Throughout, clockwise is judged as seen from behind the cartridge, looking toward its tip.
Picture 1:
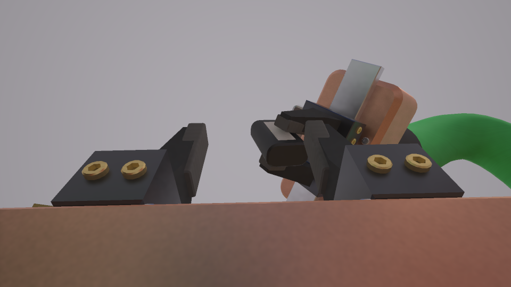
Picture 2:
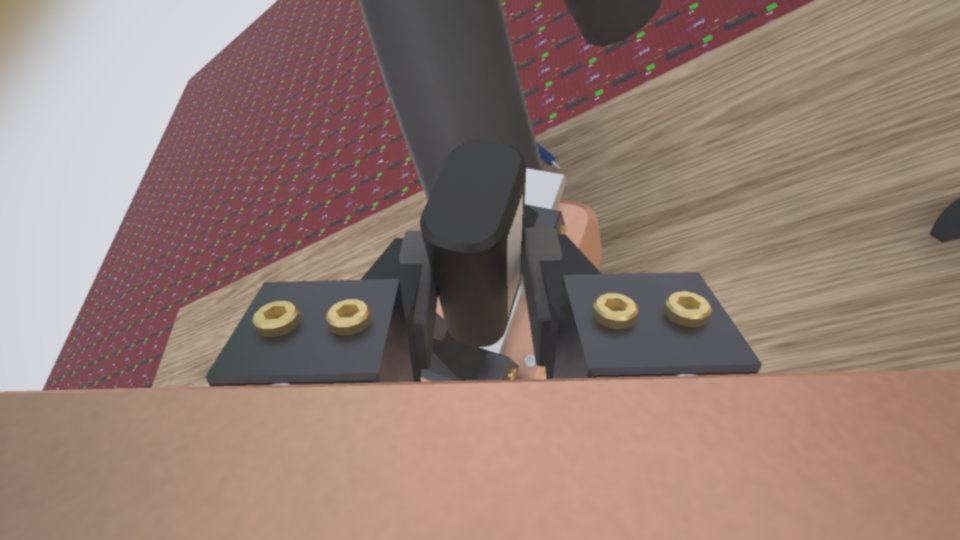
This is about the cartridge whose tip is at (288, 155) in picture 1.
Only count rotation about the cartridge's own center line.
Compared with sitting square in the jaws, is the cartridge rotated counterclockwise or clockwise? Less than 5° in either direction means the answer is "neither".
Clockwise
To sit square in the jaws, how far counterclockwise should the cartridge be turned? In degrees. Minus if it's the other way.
+18
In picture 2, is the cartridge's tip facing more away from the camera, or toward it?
Away
